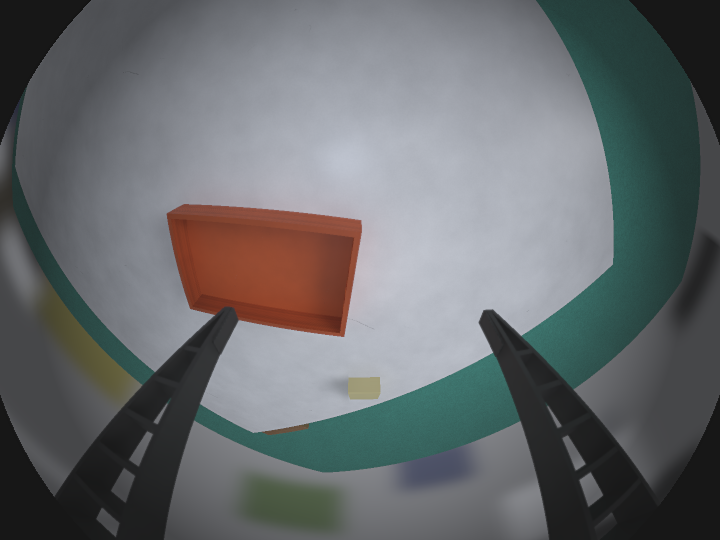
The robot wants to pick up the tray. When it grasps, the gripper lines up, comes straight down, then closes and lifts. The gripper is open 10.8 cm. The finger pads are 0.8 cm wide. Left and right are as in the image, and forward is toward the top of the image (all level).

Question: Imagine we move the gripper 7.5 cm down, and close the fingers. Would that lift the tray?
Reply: Yes
